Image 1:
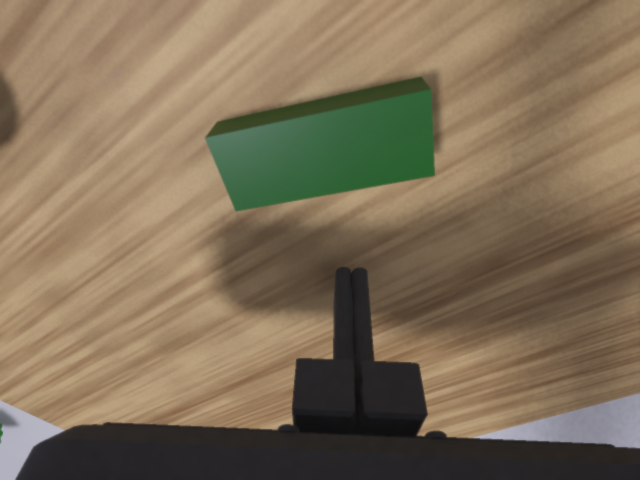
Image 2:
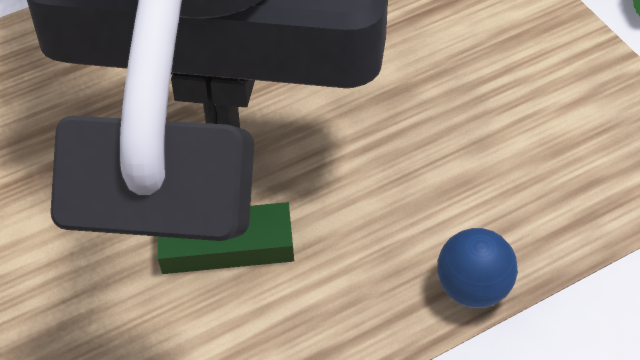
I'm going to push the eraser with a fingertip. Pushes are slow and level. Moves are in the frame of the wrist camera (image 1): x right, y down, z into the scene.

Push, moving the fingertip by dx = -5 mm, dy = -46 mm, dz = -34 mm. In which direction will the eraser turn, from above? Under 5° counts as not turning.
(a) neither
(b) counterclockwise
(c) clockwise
b

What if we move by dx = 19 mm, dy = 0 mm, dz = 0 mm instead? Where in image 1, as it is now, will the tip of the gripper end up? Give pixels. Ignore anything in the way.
(399, 286)
